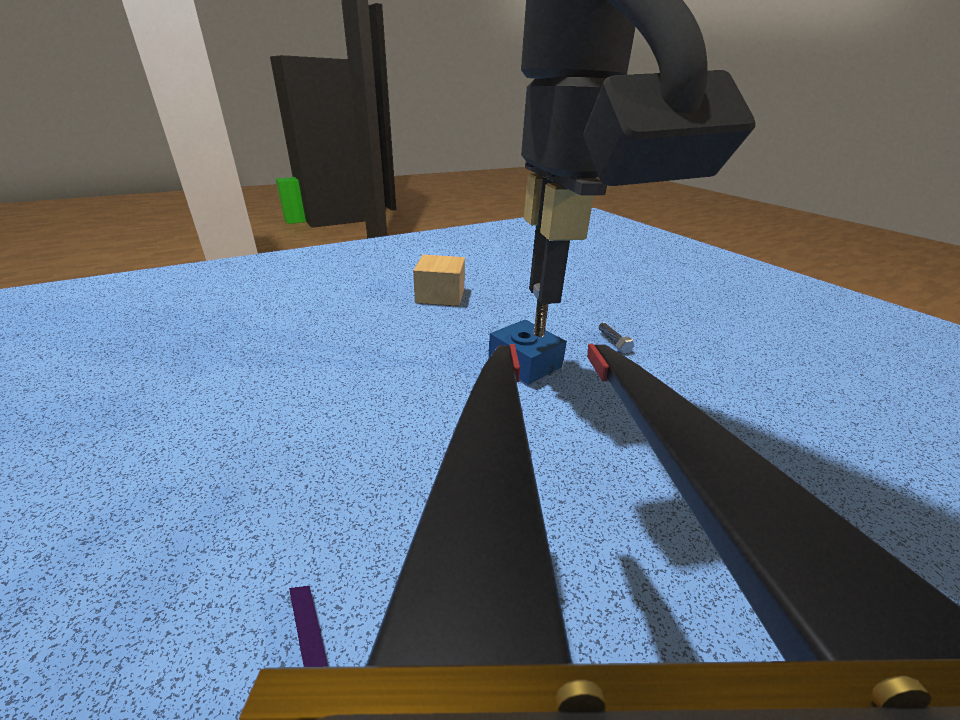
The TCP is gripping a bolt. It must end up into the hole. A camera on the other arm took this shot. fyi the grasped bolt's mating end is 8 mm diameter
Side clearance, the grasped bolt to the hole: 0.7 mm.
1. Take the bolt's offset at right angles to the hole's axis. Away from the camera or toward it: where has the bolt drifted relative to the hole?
Toward it
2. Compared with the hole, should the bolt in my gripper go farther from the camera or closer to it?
It should go farther from the camera.
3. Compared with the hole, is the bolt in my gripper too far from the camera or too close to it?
It's too close to the camera.
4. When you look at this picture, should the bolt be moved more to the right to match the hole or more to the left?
left
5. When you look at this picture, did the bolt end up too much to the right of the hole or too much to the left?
right
